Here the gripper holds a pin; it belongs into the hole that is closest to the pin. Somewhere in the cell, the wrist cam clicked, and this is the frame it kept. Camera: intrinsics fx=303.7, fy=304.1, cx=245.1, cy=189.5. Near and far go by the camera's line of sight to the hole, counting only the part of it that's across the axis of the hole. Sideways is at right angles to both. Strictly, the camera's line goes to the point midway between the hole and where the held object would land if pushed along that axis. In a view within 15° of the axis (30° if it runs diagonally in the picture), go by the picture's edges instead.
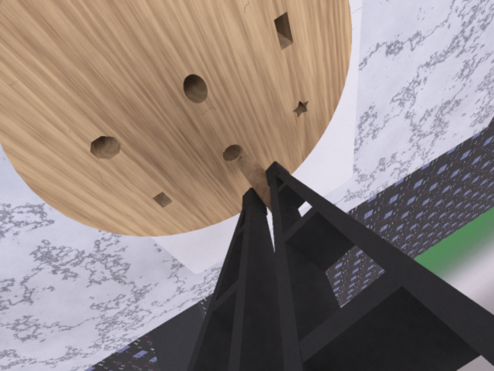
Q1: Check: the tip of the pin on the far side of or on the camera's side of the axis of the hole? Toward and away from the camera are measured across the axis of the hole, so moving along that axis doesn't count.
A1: far side
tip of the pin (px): (246, 162)
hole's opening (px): (232, 153)
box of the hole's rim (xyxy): [223, 145, 241, 161]
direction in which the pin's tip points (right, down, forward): [-0.46, -0.66, 0.59]
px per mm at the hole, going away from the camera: 1.6
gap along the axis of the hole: 1.2 mm
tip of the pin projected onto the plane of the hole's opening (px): (245, 160)
